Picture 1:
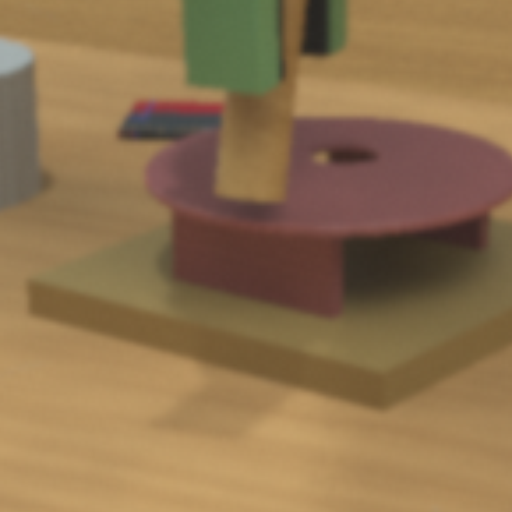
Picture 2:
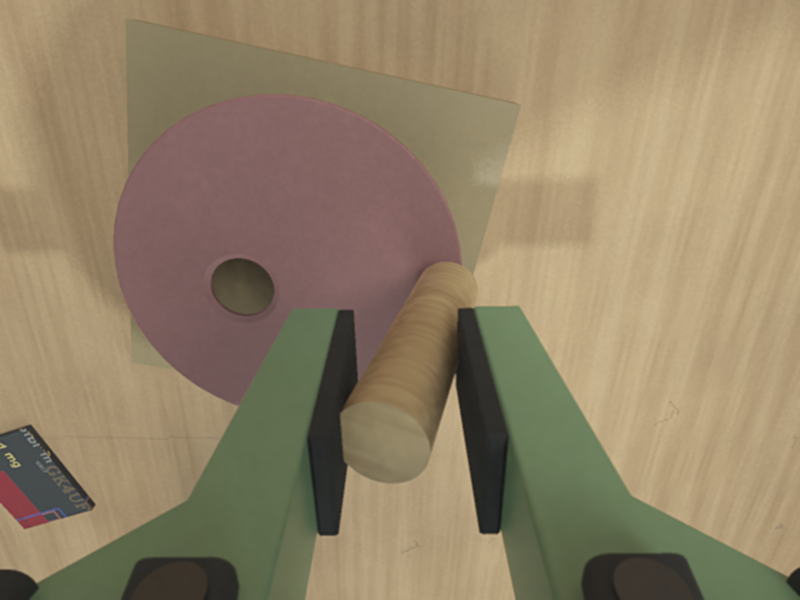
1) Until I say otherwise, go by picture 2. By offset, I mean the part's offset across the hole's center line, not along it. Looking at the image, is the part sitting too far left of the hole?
No

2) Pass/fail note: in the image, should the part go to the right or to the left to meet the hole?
To the left

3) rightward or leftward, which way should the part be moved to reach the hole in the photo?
leftward

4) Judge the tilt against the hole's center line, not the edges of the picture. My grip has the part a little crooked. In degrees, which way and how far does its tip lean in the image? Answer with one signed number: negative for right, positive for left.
-14°

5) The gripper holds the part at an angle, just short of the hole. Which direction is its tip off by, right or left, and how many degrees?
Right, 14 degrees

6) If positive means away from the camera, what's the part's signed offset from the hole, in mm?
-11.5 mm
